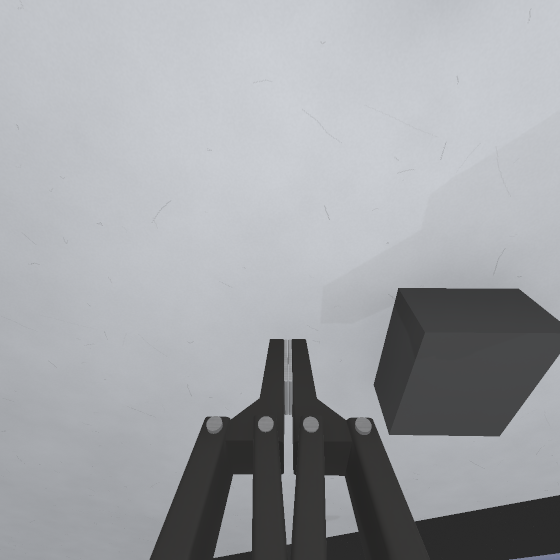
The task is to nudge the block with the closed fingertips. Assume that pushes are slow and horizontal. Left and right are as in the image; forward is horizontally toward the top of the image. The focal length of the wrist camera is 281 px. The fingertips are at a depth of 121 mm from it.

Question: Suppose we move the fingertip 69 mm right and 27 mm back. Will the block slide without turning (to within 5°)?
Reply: No.

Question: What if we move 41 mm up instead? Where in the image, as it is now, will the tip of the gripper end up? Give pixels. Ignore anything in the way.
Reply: [288, 460]

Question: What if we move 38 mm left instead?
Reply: [200, 355]
